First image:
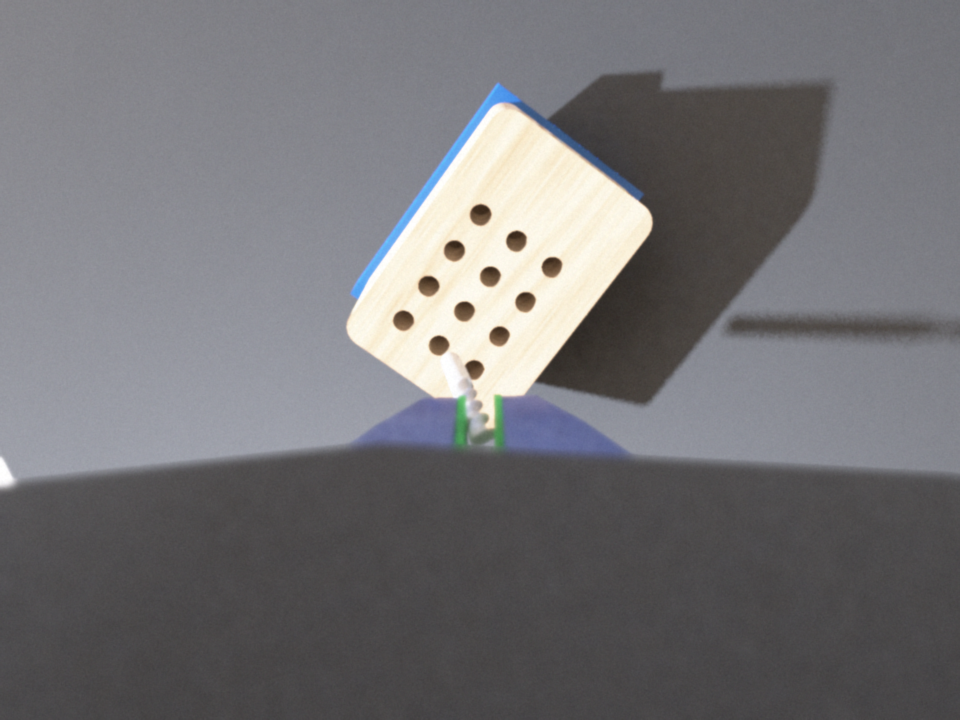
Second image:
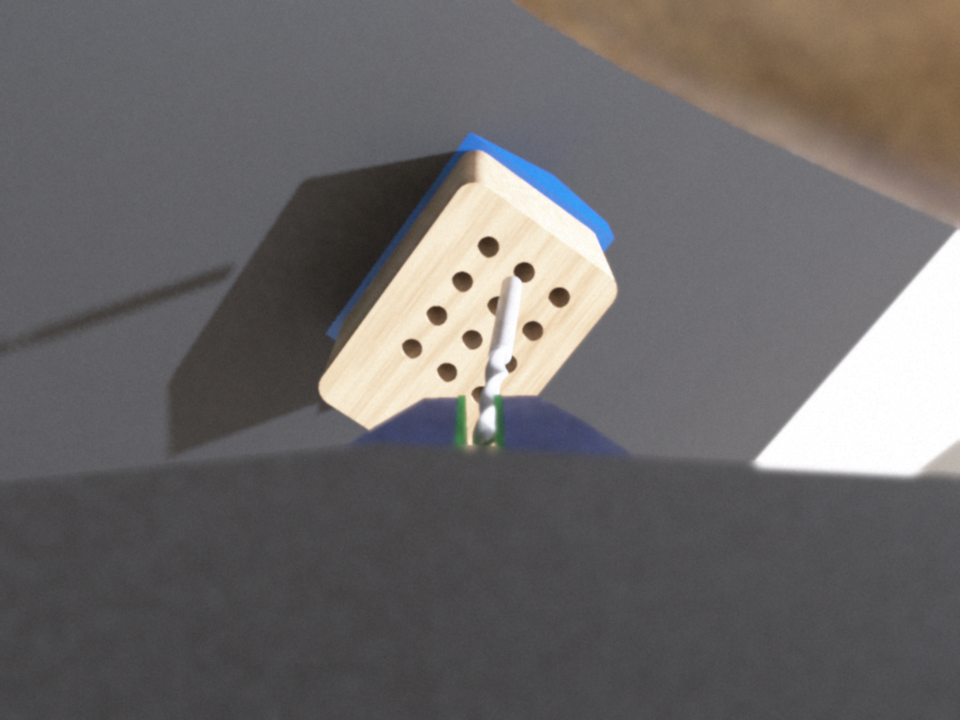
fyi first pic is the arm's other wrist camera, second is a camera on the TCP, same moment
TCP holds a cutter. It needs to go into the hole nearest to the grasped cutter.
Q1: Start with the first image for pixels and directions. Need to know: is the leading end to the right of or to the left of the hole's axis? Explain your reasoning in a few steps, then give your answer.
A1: Leading end at (451, 361), hole at (439, 345)
Gap along the axis ≈ 8.0 mm
Pushed straight in, it lands at (452, 347)
Its miss has a component of 13.7 px to the right
Scale that way ≈ 5.96 px/mm
Offset = 13.7 / 5.96 = 2.3 mm
Answer: right
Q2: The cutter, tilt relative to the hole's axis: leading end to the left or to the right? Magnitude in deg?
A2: left, 5°
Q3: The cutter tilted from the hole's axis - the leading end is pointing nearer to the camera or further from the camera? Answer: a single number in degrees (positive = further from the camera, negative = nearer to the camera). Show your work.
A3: Leading end at (451, 361)
50 mm back along its center line: (480, 429)
If it were straight, that would be at (437, 482)
The difference has a component of 56.4 px nearer to the camera
At about 8.27 px/mm, that's 56.4 / 8.27 = 6.8 mm
Its back end leans asin(6.8 / 50) = 8° that way, so its leading end points further from the camera
Answer: 8
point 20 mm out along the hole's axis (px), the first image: (433, 380)
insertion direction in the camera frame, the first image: [0.00, -0.28, 0.96]
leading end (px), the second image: (511, 284)
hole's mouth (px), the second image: (524, 272)
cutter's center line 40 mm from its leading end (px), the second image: (488, 416)
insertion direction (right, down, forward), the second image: [0.00, -0.36, 0.93]
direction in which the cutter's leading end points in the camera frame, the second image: [0.10, -0.47, 0.88]
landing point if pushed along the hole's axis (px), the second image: (510, 270)
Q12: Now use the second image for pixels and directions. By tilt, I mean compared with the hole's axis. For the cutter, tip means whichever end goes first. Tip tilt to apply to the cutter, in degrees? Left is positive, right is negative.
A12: +6°
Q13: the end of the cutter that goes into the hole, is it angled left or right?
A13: right
